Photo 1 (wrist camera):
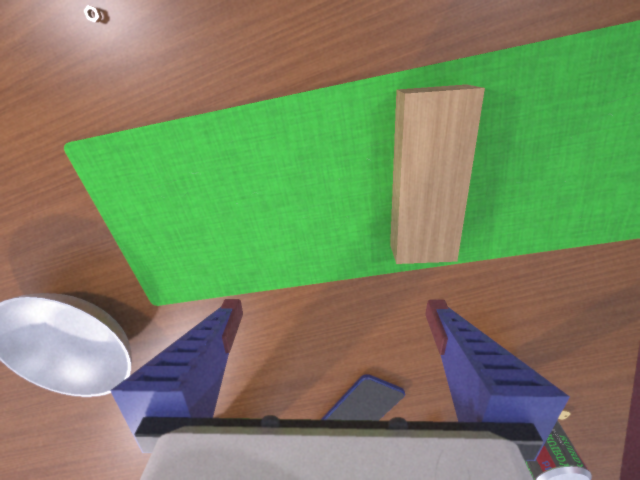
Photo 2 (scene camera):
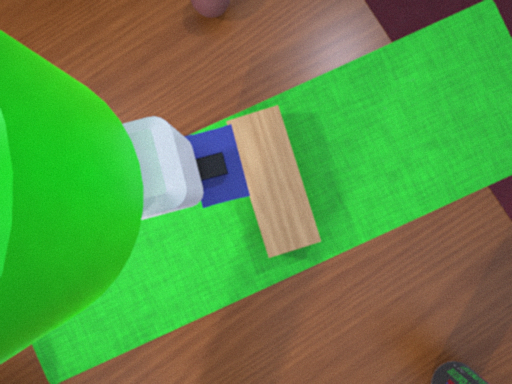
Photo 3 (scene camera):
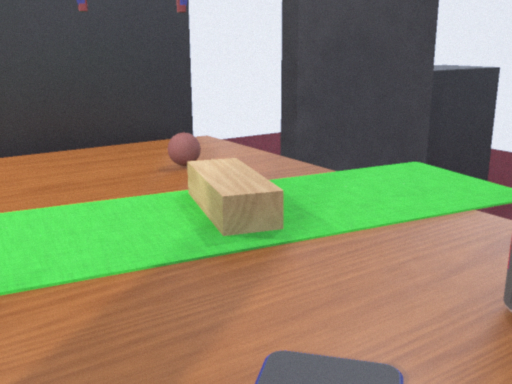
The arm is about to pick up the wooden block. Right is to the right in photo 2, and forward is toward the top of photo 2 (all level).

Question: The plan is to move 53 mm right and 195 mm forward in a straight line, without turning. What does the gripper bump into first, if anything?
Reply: Nothing
